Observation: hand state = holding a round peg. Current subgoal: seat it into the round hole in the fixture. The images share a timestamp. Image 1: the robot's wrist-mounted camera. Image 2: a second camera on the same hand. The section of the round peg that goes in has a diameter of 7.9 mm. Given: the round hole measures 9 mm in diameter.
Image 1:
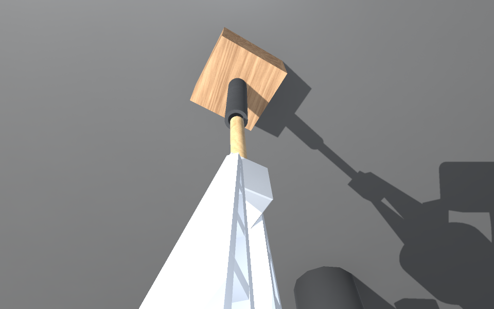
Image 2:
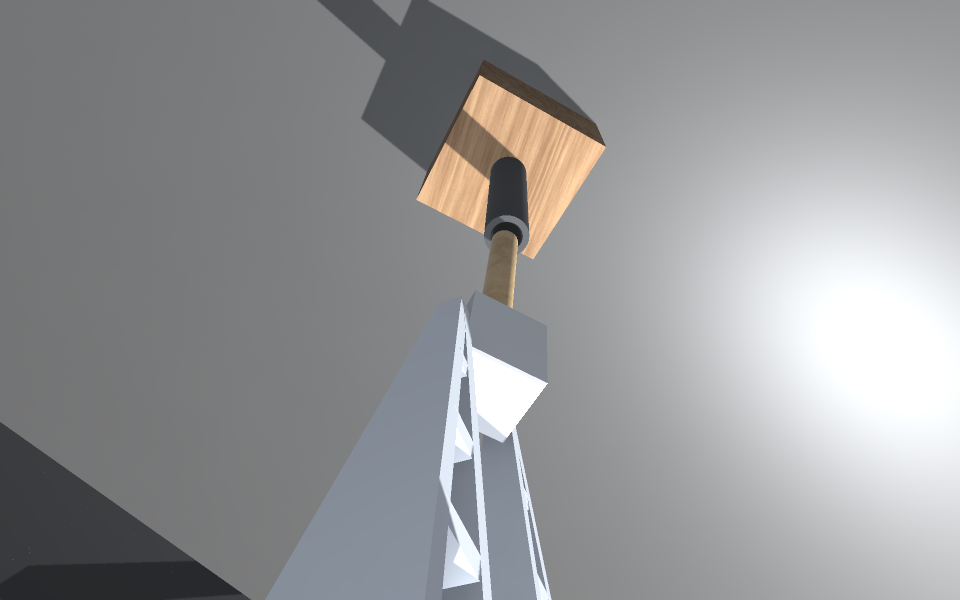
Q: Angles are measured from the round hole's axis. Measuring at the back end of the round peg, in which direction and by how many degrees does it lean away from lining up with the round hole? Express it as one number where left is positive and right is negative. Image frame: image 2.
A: +2°
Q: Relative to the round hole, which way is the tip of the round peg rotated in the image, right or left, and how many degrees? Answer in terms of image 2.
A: Right, 2 degrees
